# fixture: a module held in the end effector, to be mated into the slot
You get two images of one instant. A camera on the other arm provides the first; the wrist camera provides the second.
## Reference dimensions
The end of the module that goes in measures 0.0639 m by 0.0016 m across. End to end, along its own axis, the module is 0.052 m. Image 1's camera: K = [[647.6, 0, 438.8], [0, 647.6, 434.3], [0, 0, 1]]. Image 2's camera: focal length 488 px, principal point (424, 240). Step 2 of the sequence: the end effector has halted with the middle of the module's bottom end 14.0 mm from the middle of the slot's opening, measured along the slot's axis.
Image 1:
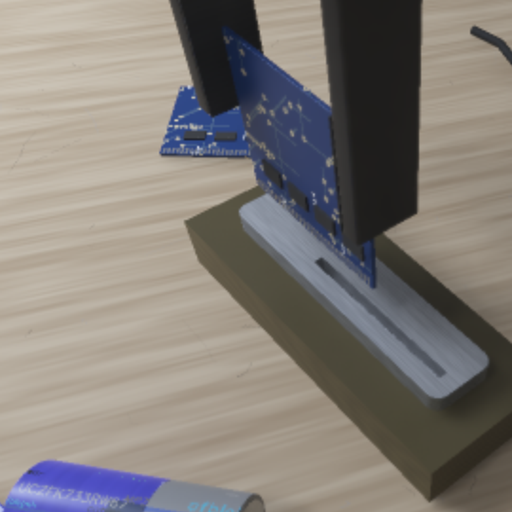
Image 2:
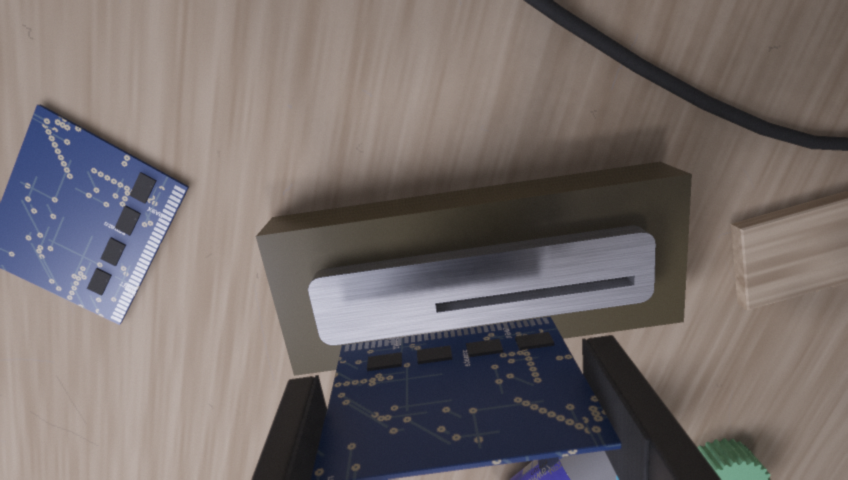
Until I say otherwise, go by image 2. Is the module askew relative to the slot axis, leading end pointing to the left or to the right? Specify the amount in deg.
0.0°
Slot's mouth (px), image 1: (377, 314)
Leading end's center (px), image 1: (314, 233)
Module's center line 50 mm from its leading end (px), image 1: (291, 86)
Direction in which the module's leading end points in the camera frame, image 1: [-0.05, 0.51, 0.86]
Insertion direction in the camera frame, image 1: [-0.05, 0.51, 0.86]
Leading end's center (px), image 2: (446, 332)
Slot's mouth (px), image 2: (534, 294)
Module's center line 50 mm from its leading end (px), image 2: (464, 458)
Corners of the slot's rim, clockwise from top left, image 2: (434, 303), (634, 275), (634, 285), (436, 312)
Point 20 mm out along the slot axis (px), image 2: (551, 325)
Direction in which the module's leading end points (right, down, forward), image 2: [-0.03, -0.34, 0.94]
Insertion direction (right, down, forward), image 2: [-0.03, -0.34, 0.94]
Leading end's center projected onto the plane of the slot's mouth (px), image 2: (442, 310)
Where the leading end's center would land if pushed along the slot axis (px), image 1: (318, 264)
